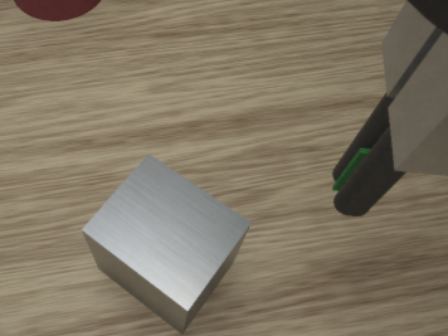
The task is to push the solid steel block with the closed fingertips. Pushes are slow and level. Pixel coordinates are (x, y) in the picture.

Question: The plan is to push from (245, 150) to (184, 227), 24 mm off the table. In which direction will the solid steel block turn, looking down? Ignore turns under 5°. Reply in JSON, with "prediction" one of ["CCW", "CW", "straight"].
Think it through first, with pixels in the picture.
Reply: In the picture, it goes mostly down.
The center of mass is at (166, 248).
The push's line passes through the center of mass.
Pushing down, through the center of mass, slides it with almost no turn.
Answer: {"prediction": "straight"}
